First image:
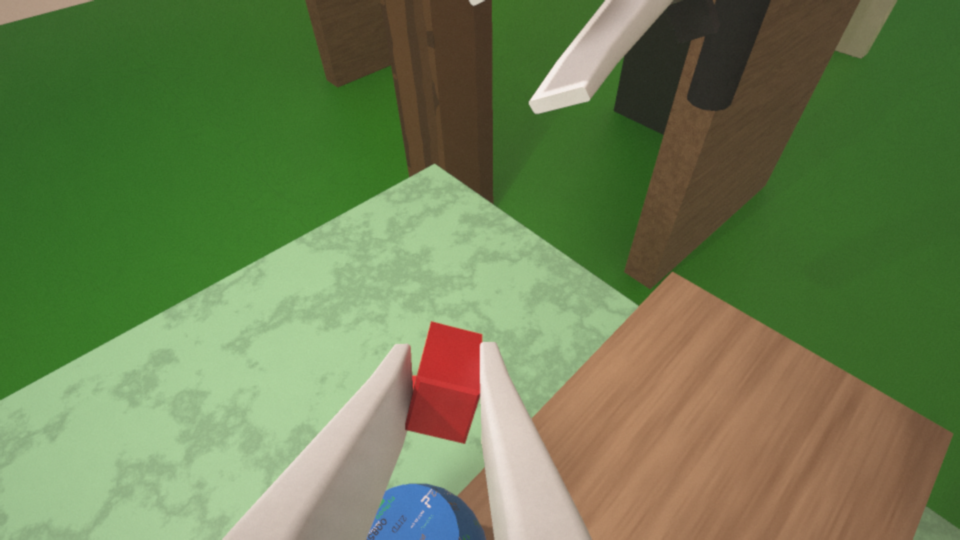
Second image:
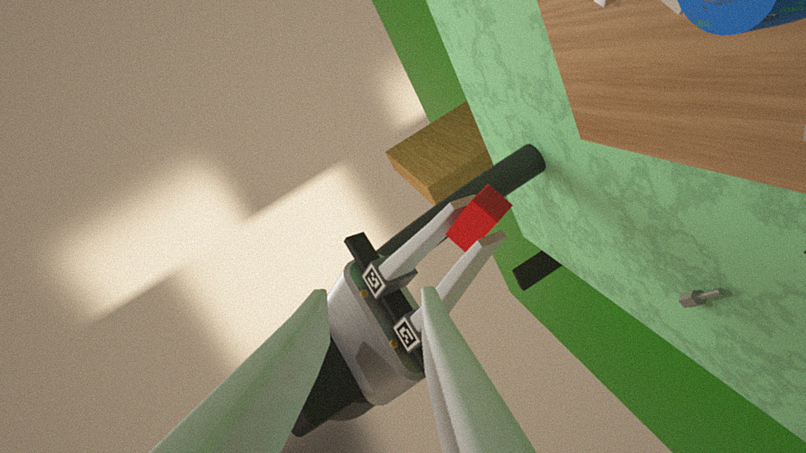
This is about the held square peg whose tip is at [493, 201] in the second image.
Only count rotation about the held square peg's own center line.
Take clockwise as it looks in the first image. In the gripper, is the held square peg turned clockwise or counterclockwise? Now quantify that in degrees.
17 degrees clockwise
